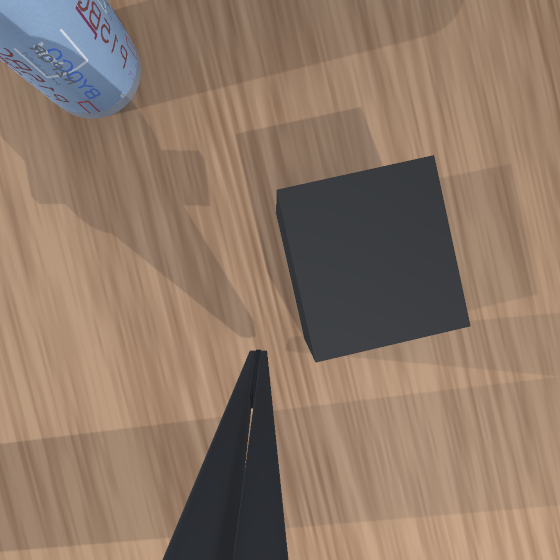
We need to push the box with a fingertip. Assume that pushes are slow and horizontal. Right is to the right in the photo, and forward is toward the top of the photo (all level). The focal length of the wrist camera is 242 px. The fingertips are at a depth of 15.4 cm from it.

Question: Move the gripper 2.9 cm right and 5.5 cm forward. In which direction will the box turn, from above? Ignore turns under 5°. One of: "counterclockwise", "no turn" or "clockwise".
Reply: clockwise

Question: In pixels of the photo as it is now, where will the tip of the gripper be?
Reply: [304, 268]

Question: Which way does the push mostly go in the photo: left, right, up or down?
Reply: up

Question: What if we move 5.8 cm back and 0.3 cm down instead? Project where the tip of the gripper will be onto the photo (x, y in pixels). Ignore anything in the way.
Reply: [259, 442]

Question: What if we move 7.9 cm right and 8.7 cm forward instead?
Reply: [382, 219]

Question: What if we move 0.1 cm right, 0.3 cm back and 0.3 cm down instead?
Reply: [260, 358]
